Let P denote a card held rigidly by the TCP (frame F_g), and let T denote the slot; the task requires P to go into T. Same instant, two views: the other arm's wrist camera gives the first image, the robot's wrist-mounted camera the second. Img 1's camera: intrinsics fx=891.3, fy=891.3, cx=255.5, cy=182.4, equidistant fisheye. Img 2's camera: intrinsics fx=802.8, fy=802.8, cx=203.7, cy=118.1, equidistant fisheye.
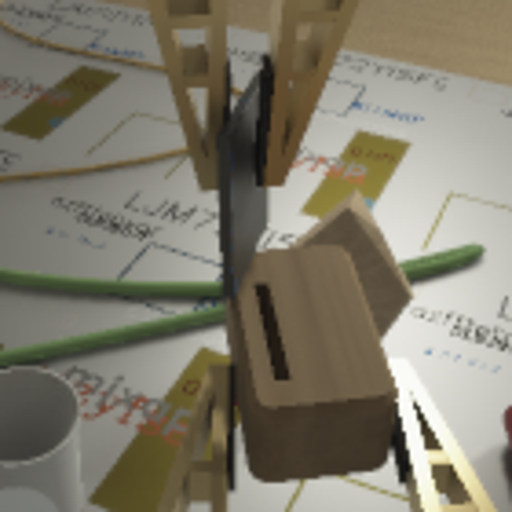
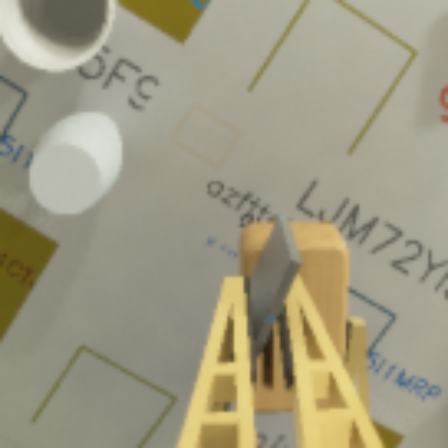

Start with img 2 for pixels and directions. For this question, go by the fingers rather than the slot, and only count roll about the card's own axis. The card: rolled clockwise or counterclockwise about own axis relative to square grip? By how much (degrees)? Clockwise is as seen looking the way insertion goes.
23 degrees clockwise
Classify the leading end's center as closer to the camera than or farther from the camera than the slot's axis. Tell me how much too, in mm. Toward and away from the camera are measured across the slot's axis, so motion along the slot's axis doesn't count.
19.0 mm closer
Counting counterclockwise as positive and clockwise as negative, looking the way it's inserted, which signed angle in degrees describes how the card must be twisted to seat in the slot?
23°
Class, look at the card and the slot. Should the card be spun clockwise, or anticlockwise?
anticlockwise
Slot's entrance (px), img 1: (271, 328)
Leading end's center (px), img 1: (246, 258)
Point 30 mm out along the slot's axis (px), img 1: (274, 174)
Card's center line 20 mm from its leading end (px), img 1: (244, 163)
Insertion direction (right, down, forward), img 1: [0.00, 0.85, 0.53]
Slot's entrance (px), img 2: (268, 342)
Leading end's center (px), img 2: (261, 264)
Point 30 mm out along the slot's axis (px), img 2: (278, 407)
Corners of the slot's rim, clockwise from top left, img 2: (263, 292), (274, 292), (272, 389), (261, 390)
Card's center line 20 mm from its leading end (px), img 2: (266, 296)
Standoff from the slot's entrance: 0.6 mm
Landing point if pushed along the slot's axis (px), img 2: (261, 263)
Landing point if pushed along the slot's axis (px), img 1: (246, 261)
